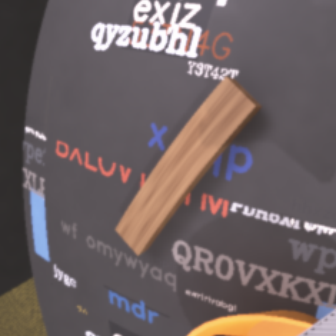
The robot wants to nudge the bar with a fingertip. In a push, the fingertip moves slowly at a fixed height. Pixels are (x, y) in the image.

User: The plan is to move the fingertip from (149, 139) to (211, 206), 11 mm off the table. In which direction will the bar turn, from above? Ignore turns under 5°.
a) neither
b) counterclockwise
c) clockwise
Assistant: c
